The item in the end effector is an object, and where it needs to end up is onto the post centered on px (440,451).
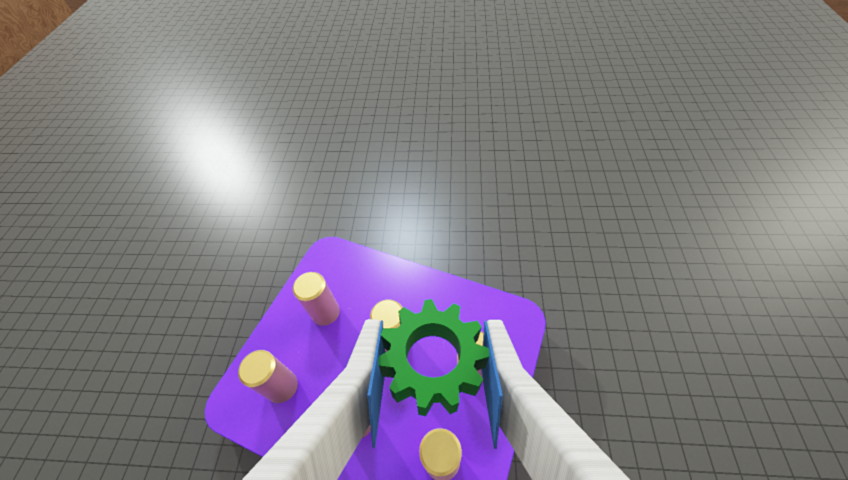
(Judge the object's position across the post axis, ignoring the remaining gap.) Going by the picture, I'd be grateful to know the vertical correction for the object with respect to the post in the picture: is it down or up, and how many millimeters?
Down, 17 mm
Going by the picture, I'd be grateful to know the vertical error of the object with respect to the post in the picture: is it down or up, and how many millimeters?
Up, 17 mm
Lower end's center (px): (432, 361)
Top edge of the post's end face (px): (439, 431)
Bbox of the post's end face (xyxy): [422, 431, 458, 472]
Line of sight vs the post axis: 6°
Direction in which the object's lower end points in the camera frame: [0.01, 0.59, 0.81]
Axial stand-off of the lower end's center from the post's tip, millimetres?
Can't tell exactly from nearly end-on: about 29 to 44 mm. A side view would help.
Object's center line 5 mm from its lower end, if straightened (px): (432, 355)
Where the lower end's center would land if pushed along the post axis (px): (437, 395)
